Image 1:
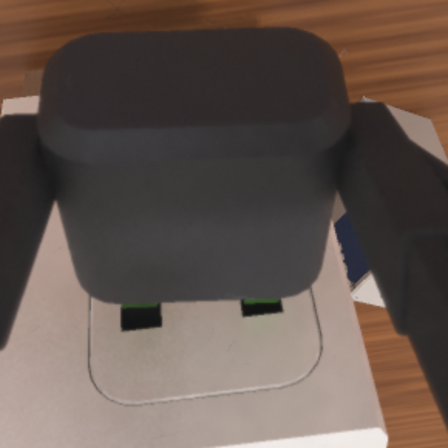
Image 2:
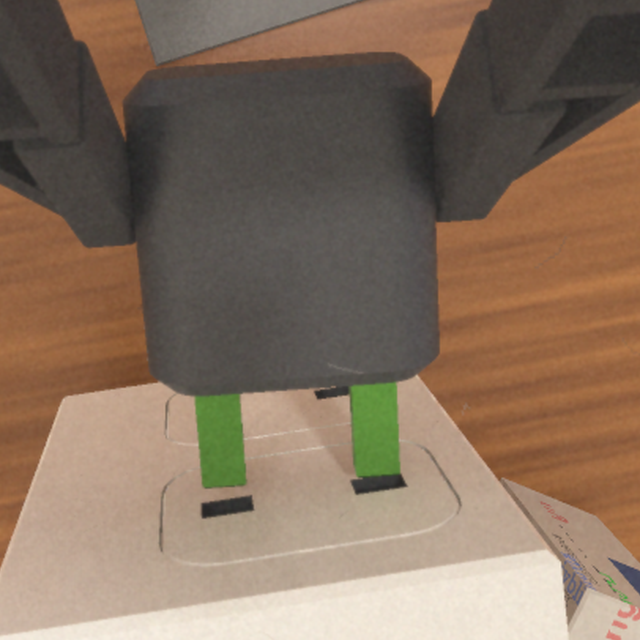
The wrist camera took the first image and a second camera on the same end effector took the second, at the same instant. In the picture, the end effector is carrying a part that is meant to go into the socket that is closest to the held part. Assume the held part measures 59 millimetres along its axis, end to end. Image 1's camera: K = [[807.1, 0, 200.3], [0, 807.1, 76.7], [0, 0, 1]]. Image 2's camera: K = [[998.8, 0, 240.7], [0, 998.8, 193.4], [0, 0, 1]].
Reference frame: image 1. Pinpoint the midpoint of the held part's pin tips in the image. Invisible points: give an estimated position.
(200, 296)
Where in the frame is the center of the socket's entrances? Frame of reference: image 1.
(201, 309)
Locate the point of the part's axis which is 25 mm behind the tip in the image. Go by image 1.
(197, 221)
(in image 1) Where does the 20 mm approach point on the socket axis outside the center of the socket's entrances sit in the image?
(191, 244)
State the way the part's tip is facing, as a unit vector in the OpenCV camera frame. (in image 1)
[0.02, 0.67, 0.74]
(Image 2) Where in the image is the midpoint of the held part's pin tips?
(300, 476)
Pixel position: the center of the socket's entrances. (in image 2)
(303, 495)
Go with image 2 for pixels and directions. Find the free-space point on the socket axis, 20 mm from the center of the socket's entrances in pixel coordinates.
(285, 361)
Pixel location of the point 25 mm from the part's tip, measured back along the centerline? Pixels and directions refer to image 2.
(289, 313)
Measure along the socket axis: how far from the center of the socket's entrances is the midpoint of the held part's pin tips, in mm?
2.2 mm
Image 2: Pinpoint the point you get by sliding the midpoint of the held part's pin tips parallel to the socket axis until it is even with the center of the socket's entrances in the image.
(302, 490)
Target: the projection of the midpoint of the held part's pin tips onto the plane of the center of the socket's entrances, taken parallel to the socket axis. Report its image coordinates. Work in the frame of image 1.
(201, 302)
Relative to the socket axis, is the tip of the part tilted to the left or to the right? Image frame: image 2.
left
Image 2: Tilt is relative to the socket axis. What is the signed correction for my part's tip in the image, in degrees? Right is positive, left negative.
4°
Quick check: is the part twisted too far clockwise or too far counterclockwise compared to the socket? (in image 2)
clockwise
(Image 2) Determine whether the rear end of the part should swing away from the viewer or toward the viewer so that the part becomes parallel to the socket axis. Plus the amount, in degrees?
5 deg away
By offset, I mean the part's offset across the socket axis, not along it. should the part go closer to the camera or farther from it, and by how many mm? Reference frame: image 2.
closer to the camera, 1.4 mm
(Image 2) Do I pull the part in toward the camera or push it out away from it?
Pull it in toward the camera, 1.4 mm.
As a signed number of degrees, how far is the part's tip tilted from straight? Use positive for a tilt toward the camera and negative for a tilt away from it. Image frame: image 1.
-5°
